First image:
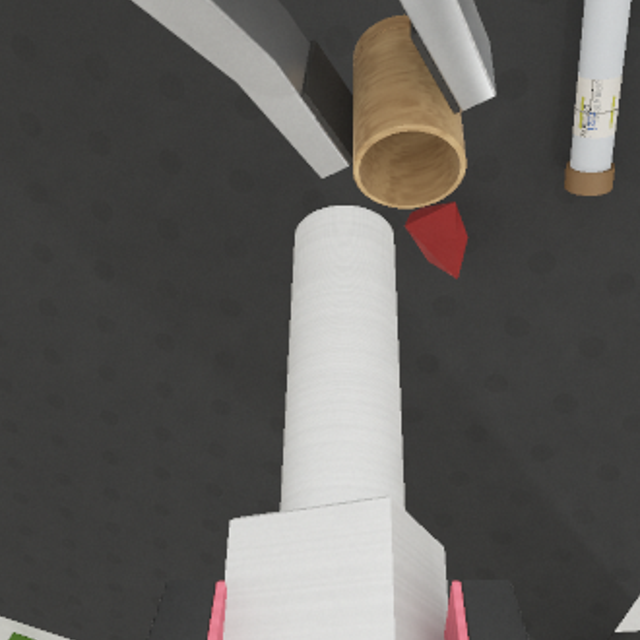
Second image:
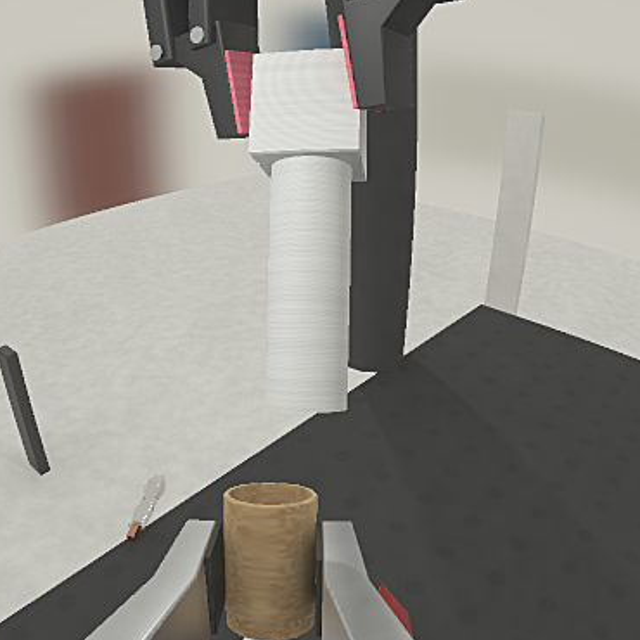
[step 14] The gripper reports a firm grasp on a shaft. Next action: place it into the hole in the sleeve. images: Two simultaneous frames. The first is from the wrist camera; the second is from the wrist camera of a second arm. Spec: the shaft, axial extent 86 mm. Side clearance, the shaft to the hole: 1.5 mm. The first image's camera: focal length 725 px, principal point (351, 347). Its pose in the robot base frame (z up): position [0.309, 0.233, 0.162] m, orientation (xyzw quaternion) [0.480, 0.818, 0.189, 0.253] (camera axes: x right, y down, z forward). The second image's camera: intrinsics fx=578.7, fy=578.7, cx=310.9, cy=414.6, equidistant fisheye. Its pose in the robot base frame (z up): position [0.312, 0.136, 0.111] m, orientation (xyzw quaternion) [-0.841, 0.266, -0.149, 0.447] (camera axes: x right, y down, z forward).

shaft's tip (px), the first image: (344, 239)
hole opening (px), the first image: (409, 170)
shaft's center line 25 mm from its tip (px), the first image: (343, 346)
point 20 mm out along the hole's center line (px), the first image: (413, 239)
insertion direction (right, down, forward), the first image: [0.00, -0.85, 0.53]
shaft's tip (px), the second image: (306, 407)
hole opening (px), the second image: (270, 493)
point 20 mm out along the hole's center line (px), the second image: (271, 420)
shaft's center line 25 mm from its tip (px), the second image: (308, 304)
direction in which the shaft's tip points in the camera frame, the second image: [-0.02, 0.99, 0.12]
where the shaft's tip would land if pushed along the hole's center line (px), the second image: (304, 506)
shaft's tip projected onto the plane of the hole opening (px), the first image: (344, 151)

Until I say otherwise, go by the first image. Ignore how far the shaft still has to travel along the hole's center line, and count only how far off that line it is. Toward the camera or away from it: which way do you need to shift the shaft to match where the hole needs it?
Away

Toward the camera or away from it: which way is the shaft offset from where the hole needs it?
Toward

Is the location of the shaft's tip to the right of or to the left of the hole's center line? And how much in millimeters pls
14 mm left

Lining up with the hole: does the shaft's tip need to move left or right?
right

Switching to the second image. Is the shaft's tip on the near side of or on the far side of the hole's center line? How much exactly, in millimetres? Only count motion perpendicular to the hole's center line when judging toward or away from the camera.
13 mm to the near side

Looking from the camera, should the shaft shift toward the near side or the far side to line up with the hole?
Far side
